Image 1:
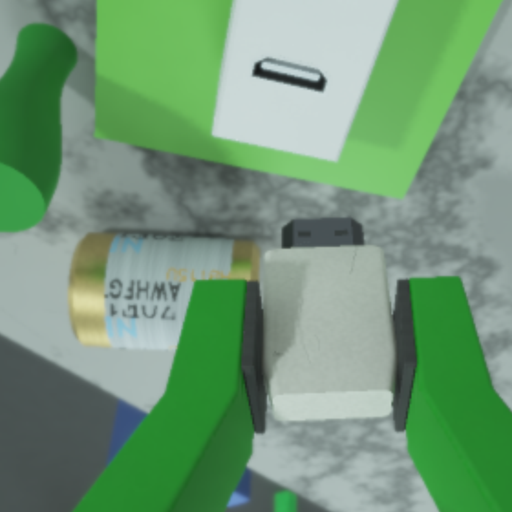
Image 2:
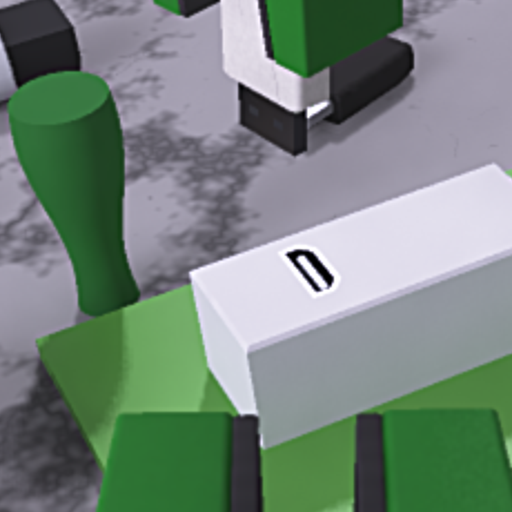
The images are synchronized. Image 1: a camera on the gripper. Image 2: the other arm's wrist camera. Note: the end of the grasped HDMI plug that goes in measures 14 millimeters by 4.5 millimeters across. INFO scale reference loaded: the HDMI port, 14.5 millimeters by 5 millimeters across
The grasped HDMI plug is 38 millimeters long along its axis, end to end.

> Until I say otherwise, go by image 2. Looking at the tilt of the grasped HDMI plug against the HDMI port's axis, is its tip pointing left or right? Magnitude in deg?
Left, 6°
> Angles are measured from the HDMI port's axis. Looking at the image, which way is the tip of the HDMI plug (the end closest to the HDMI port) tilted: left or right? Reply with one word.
left
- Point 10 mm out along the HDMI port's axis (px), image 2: [305, 223]
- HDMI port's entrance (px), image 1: [290, 73]
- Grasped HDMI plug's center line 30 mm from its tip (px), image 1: [330, 362]
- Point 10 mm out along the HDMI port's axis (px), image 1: [289, 106]
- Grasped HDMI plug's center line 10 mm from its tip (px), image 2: [275, 80]
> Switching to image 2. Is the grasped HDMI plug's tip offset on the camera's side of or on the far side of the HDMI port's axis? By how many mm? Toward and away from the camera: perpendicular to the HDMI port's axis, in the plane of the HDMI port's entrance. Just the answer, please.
Camera's side, 9.0 mm
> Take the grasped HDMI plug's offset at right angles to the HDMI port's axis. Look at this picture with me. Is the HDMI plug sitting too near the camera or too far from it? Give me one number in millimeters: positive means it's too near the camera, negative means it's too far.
+9.0 mm
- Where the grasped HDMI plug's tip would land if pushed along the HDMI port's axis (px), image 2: [300, 300]
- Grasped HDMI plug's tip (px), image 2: [277, 137]
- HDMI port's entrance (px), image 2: [312, 268]
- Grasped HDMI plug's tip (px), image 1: [322, 227]
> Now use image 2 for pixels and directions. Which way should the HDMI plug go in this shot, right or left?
It should go right.
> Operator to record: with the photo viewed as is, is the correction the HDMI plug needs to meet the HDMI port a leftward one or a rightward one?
Rightward
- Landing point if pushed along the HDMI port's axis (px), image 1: [320, 105]
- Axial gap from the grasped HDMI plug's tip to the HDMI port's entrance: 33.5 mm
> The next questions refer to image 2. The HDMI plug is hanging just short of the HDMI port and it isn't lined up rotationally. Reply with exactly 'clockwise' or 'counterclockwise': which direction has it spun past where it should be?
counterclockwise
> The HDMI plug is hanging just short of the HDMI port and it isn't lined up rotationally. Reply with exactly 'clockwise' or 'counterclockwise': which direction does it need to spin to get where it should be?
clockwise
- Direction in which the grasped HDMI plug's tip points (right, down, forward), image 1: [-0.05, -0.73, 0.68]
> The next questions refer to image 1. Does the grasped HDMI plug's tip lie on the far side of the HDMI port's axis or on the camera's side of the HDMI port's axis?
Far side
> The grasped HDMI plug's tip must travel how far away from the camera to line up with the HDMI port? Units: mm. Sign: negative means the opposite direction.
-7.3
